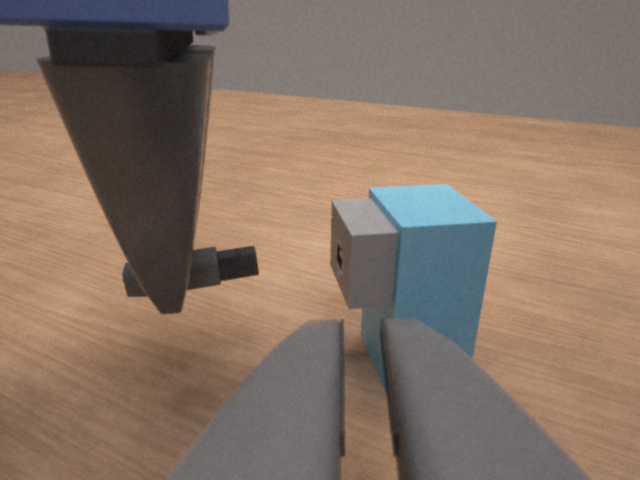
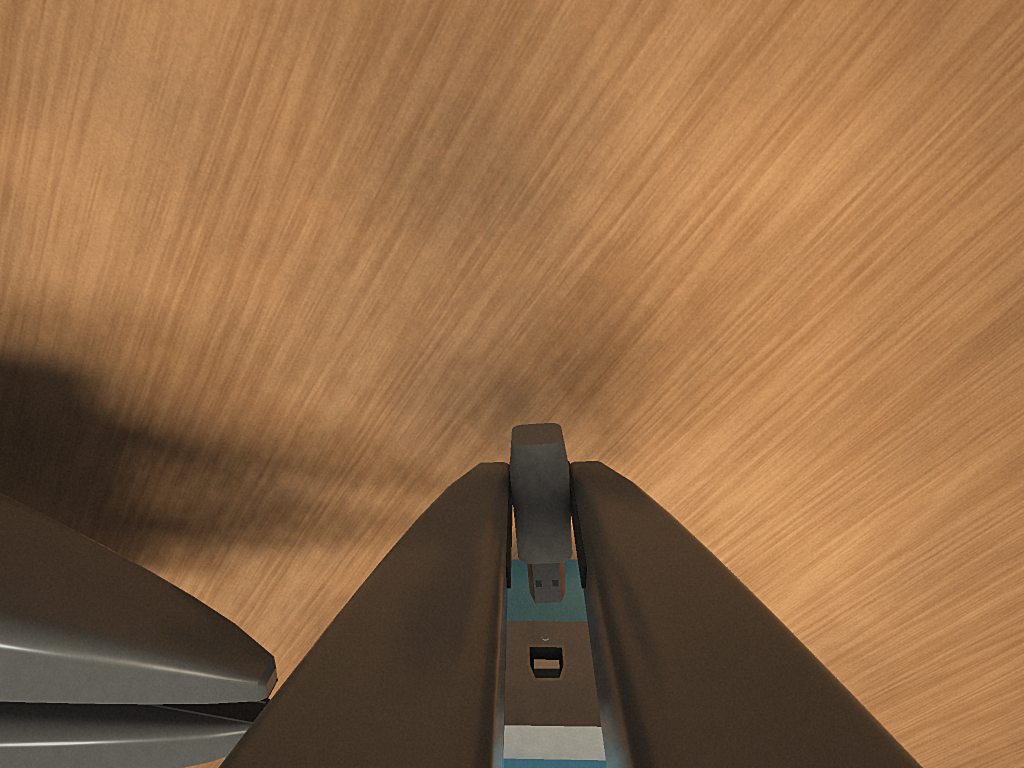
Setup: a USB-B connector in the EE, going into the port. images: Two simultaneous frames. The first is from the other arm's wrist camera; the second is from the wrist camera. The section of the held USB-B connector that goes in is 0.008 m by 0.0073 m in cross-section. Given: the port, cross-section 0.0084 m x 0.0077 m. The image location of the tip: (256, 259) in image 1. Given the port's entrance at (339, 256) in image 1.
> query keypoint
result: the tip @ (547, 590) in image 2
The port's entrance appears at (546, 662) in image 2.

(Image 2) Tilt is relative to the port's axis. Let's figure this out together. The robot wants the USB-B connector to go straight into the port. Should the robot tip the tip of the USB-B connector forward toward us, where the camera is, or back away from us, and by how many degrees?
Back away from us, 4 degrees.
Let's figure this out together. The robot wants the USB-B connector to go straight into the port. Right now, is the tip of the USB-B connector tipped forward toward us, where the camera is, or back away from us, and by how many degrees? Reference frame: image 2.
Forward toward us, 4 degrees.
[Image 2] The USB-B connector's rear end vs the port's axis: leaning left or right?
left
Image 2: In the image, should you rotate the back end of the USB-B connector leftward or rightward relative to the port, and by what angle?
Rightward, 3°
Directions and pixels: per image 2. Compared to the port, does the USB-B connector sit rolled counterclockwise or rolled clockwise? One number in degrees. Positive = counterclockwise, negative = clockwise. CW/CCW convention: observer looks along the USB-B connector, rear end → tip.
0
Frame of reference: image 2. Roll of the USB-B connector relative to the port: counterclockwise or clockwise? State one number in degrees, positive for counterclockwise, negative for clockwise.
0
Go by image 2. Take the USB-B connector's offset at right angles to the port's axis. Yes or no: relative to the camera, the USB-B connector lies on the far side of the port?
No
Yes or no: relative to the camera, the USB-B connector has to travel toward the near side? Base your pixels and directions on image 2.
No
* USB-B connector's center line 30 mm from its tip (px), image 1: (159, 274)
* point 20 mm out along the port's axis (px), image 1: (279, 260)
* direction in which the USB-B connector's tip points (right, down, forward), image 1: [0.97, -0.15, 0.19]
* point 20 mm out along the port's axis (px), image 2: (546, 608)
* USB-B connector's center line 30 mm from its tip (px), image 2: (539, 475)
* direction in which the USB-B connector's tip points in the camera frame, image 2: [0.09, 0.93, 0.36]
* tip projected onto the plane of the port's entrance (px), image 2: (546, 665)
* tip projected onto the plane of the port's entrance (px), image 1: (339, 253)
